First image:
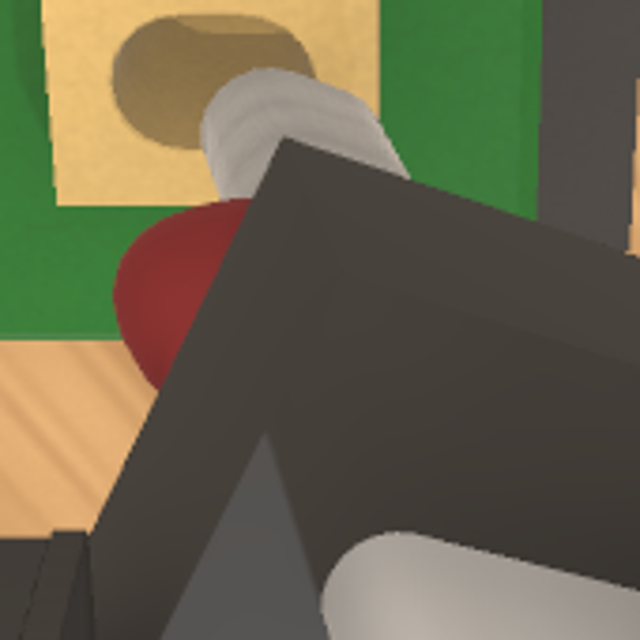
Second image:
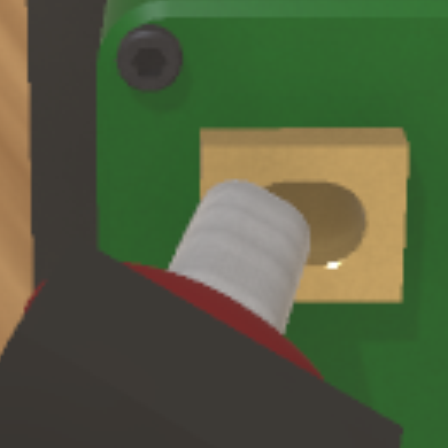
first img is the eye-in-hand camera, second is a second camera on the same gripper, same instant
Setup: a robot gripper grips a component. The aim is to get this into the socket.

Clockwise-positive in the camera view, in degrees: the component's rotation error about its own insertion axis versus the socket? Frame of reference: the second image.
26°
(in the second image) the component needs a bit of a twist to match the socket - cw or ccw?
ccw
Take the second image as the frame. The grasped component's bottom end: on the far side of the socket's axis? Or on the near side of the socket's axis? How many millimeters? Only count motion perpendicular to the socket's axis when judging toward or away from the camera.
near side, 2.6 mm
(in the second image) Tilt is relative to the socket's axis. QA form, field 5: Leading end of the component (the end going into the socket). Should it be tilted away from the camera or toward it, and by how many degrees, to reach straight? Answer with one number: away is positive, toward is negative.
-2°
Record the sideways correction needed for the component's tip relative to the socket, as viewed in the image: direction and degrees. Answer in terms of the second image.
Left, 14°
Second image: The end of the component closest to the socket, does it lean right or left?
It leans right.
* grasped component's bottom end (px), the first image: (290, 133)
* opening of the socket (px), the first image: (213, 84)
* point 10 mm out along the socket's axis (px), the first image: (196, 154)
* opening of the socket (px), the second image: (303, 225)
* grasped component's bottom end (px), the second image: (255, 224)
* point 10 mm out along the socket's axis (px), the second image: (312, 277)
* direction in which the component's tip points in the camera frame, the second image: [0.20, -0.23, 0.95]
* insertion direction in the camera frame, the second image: [-0.04, -0.23, 0.97]
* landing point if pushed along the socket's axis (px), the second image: (253, 208)
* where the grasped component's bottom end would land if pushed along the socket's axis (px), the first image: (293, 111)
